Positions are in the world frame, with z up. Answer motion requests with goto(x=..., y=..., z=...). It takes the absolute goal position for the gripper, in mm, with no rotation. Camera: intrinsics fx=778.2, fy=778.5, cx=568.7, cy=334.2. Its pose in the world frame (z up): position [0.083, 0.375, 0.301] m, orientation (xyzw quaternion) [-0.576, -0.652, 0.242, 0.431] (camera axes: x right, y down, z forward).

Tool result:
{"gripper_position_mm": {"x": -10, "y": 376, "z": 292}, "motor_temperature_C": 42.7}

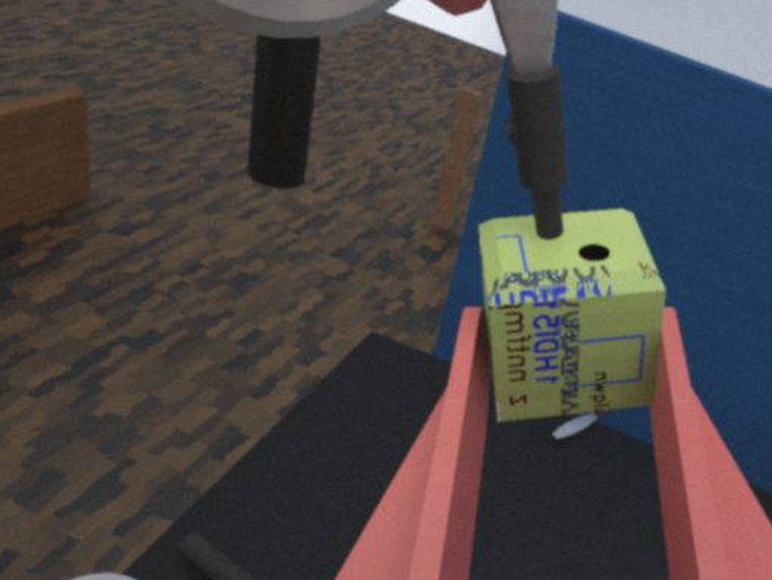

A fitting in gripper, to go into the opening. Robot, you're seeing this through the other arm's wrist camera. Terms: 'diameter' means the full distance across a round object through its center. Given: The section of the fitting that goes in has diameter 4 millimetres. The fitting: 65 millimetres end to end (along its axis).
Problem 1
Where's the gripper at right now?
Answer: {"x": -10, "y": 376, "z": 292}

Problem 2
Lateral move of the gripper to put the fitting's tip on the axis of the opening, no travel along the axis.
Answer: goto(x=-5, y=382, z=293)

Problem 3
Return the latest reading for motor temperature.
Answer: 42.7 C
